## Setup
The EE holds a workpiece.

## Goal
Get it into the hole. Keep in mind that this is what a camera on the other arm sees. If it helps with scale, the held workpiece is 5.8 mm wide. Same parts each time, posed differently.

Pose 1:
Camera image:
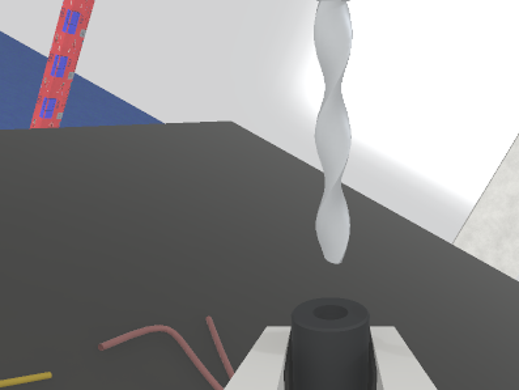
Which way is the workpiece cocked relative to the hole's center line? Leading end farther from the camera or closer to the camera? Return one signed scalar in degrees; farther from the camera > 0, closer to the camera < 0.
0

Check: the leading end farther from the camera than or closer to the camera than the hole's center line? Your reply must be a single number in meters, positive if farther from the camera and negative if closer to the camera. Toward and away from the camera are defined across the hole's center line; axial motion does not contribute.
0.0034

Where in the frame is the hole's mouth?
(330, 312)

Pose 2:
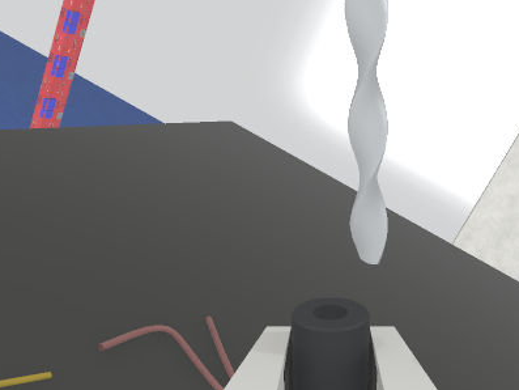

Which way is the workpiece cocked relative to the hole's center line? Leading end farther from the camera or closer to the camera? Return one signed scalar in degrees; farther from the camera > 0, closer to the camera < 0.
2

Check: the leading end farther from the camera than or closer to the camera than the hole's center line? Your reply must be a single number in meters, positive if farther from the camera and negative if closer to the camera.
-0.0051

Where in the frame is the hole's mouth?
(330, 312)

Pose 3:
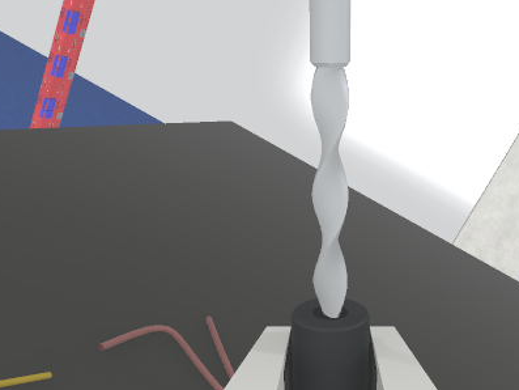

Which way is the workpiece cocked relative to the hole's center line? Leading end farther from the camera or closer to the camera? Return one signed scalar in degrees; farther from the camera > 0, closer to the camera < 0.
0

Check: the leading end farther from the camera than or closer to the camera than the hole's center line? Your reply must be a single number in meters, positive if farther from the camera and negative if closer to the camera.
0.0000

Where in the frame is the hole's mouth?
(330, 312)

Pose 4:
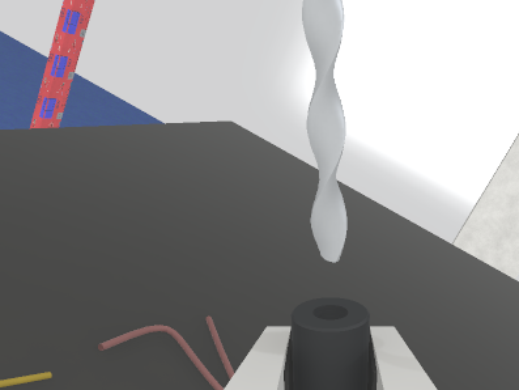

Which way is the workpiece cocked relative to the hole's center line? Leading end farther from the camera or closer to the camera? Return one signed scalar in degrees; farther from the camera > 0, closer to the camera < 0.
1

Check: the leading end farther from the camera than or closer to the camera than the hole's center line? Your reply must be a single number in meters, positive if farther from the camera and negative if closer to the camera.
-0.0017

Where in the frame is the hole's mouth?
(330, 312)

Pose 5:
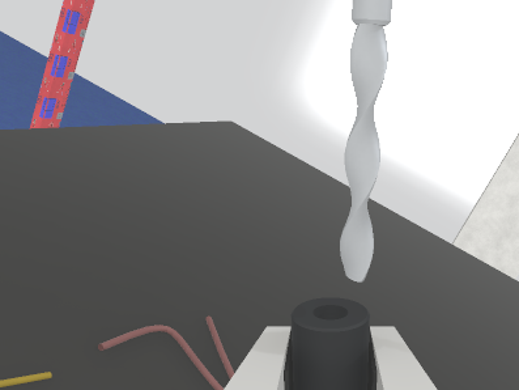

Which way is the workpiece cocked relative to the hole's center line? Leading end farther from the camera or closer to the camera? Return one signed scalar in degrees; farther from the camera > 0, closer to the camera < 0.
-2

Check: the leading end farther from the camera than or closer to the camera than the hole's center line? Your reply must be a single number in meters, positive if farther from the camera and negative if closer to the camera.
0.0025

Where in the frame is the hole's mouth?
(330, 312)

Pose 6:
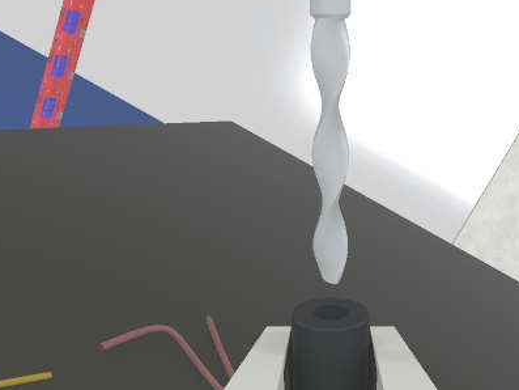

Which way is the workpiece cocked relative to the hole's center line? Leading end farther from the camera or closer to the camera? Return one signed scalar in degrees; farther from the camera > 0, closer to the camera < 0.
0

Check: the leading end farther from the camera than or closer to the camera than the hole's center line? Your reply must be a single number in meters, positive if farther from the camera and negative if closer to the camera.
0.0000

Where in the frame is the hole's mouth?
(330, 312)
